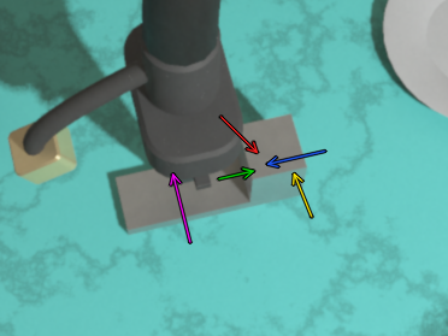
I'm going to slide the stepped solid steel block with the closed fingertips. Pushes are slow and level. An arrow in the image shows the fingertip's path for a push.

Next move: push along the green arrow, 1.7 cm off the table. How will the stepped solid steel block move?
It slides along with almost no turn.
